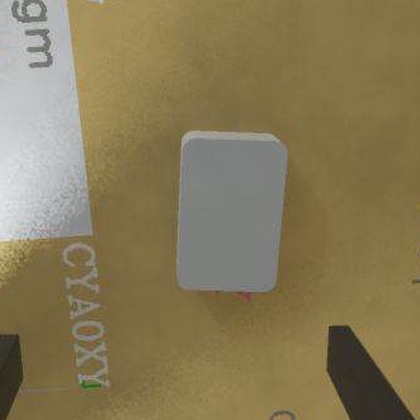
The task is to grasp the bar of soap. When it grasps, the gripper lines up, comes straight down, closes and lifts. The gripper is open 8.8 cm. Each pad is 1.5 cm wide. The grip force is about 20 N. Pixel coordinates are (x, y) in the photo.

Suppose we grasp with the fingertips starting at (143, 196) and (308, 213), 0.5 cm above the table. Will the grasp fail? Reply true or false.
false
